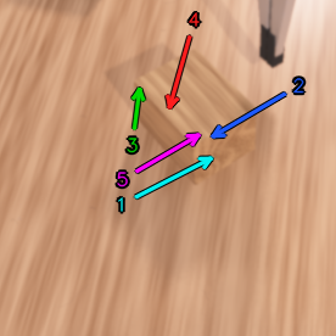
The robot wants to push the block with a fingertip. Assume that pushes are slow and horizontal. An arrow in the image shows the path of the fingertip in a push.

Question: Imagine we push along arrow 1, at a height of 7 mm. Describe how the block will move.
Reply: It slides, and turns counterclockwise by about 25° (seen from above).

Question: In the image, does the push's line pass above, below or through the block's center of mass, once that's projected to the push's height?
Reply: Below it

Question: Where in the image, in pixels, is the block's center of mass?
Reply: (195, 115)

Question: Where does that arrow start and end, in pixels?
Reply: From (136, 196) to (210, 158)
